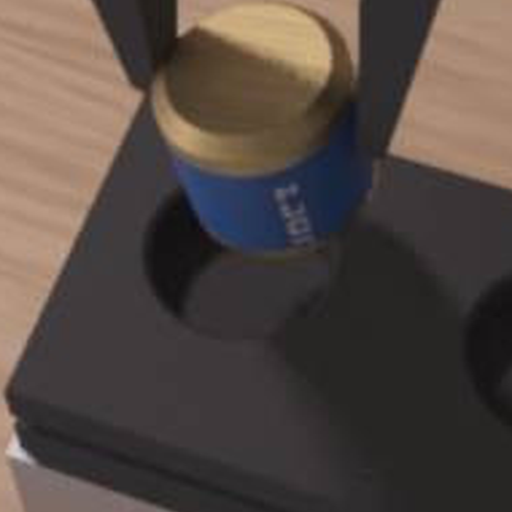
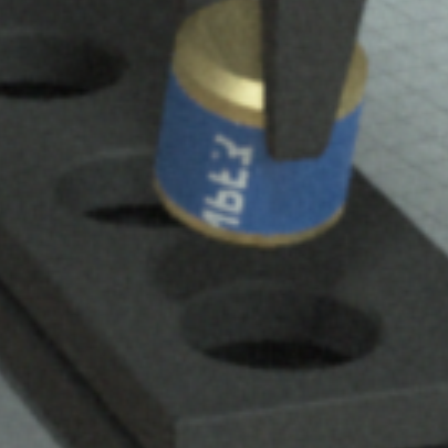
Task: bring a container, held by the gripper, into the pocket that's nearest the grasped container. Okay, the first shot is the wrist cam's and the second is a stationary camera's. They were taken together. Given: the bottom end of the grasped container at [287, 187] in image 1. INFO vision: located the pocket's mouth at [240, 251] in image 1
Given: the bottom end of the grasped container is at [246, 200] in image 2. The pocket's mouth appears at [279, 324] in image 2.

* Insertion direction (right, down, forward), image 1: [-0.01, 0.55, 0.84]

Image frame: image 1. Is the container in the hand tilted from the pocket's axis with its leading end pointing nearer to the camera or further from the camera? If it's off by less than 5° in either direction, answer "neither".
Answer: neither

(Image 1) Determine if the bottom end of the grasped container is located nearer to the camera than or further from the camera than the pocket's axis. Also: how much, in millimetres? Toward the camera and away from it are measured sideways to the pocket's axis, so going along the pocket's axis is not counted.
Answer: Further, 1.2 mm

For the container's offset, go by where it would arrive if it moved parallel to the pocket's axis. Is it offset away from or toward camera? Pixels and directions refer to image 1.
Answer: Away
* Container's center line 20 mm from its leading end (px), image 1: [253, 87]
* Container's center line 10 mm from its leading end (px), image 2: [258, 133]
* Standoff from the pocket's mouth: 14.6 mm
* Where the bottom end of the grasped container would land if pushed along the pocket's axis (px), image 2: [241, 310]
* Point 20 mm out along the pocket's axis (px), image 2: [287, 172]

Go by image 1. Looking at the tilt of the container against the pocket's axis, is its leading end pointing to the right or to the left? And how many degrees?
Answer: Right, 13°

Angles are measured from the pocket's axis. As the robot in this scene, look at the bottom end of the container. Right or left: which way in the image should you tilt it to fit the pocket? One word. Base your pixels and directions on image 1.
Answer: left
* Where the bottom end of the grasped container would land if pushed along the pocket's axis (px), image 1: [283, 245]
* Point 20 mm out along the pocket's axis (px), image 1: [241, 170]
